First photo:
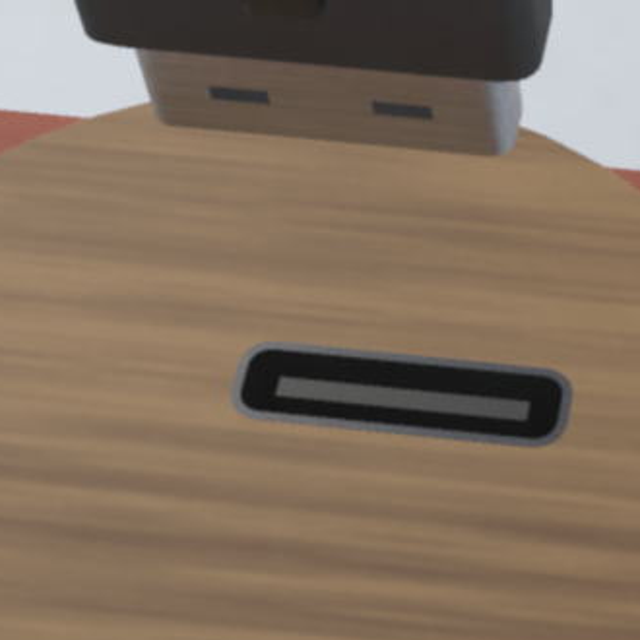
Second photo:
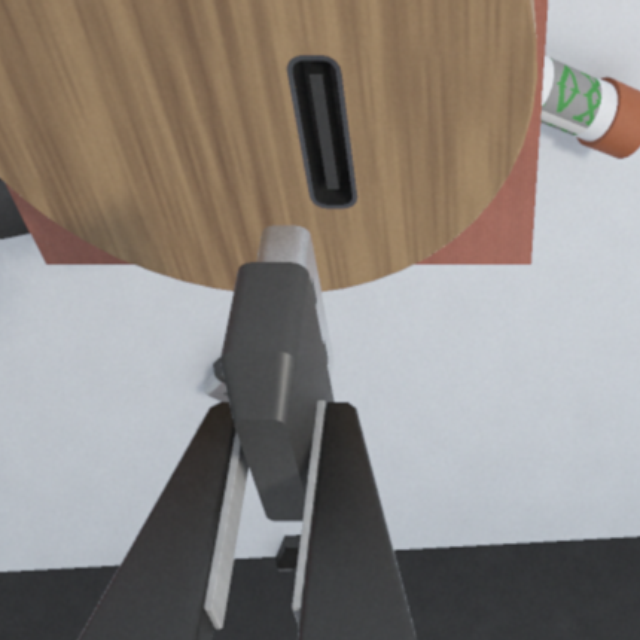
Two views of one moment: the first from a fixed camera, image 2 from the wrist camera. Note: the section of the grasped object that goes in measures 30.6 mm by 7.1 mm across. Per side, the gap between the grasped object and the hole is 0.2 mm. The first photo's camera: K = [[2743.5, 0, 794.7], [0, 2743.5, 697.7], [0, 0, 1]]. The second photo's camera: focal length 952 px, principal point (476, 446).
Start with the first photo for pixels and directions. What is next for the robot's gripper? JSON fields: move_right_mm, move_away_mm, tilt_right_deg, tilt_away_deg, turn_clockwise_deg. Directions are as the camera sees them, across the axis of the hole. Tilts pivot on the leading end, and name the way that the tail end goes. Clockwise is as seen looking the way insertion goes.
{"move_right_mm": 0.1, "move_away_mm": 0.0, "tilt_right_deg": 0, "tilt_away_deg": 0, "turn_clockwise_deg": 0}
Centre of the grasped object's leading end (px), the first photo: (338, 110)
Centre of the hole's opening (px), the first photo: (401, 393)
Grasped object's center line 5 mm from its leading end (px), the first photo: (329, 69)
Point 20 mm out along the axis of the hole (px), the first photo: (373, 264)
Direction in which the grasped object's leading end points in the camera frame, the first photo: [0.00, 0.49, 0.87]
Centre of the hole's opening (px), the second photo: (324, 137)
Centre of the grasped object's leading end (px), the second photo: (300, 299)
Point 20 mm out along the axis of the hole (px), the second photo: (313, 212)
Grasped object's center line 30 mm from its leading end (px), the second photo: (277, 457)
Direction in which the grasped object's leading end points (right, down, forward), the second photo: [0.00, -0.81, 0.58]
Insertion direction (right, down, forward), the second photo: [0.00, -0.82, 0.58]
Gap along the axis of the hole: 40.5 mm
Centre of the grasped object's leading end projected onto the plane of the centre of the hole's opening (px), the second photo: (324, 137)
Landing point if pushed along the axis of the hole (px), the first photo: (400, 393)
